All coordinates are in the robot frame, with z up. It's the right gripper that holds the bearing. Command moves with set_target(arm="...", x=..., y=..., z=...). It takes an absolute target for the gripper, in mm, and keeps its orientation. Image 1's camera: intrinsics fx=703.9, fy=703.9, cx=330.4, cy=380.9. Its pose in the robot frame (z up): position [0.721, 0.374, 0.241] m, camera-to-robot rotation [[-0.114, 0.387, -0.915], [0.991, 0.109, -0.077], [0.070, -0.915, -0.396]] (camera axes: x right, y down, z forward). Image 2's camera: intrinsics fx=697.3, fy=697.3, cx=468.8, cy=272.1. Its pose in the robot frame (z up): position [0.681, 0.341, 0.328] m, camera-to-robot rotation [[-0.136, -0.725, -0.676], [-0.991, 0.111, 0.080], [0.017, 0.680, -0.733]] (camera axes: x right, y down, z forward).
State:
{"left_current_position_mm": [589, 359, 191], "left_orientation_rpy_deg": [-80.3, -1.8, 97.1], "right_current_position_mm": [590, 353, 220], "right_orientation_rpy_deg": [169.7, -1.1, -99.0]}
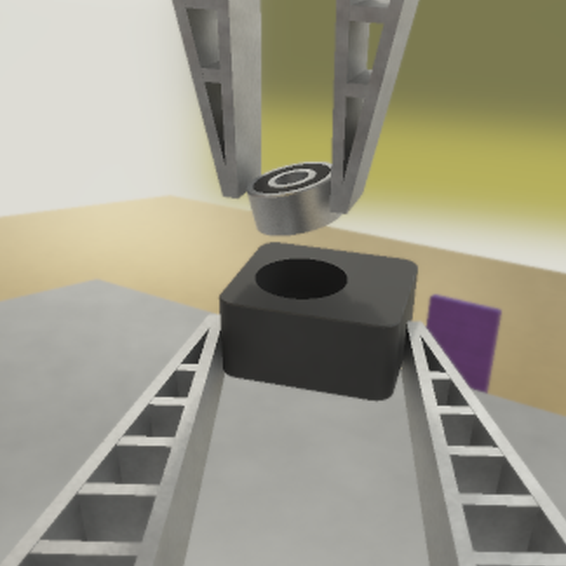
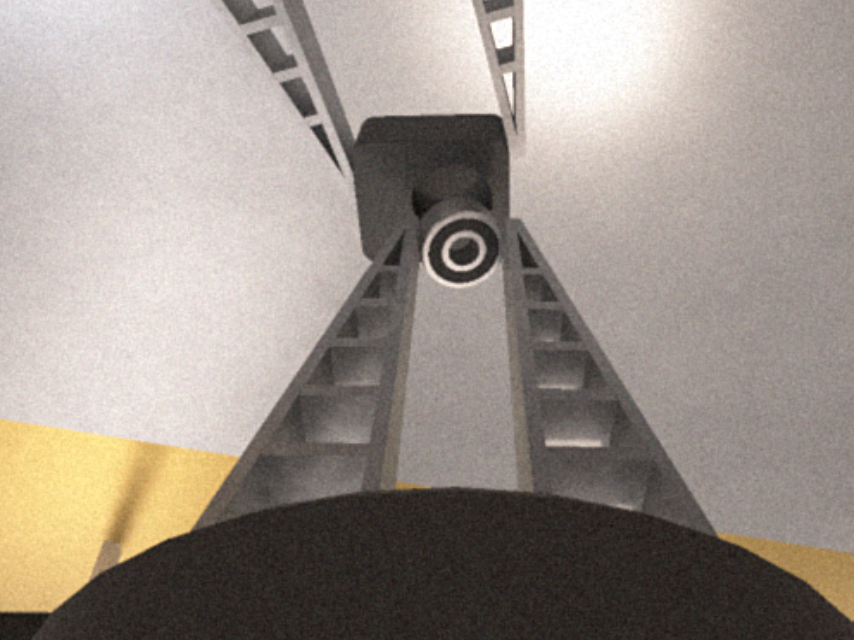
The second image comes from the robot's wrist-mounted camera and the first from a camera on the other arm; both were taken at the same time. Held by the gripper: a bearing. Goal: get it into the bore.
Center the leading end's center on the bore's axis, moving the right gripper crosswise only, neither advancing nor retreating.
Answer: set_target(arm="right", x=592, y=354, z=220)
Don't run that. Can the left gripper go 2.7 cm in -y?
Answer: set_target(arm="left", x=589, y=332, z=191)
